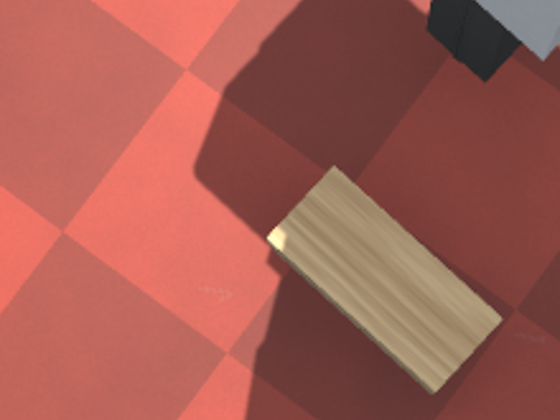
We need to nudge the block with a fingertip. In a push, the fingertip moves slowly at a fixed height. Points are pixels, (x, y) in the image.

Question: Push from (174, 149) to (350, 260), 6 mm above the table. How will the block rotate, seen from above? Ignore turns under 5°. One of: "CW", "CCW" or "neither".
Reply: neither
